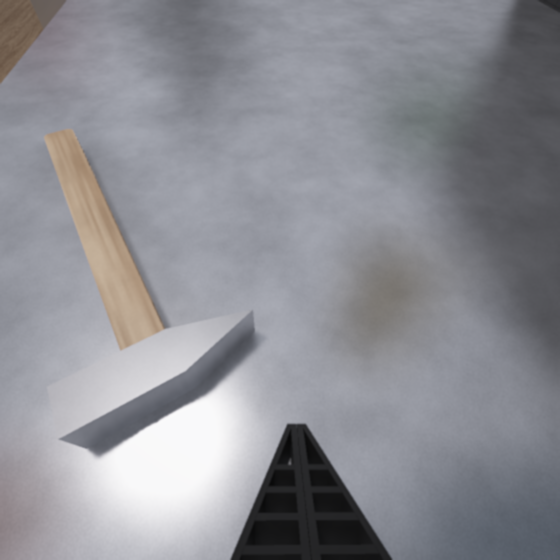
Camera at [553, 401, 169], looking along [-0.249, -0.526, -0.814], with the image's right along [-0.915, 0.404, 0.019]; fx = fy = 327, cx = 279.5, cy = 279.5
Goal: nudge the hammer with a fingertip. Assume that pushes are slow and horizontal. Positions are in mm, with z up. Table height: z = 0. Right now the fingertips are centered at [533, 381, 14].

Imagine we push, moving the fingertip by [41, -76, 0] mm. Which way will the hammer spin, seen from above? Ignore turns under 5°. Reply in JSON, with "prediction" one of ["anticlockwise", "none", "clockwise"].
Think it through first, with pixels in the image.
The push goes from [296, 438] to [162, 327].
In the image, it goes mostly left.
The center of mass is at [141, 348].
The push's line passes above the center of mass.
Pushing left, above the center of mass, turns it counterclockwise.
Answer: {"prediction": "anticlockwise"}

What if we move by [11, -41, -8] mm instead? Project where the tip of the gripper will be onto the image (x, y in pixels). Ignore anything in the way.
[240, 370]

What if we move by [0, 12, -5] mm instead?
[307, 469]

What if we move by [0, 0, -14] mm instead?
[294, 444]

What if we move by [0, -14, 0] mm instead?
[283, 408]
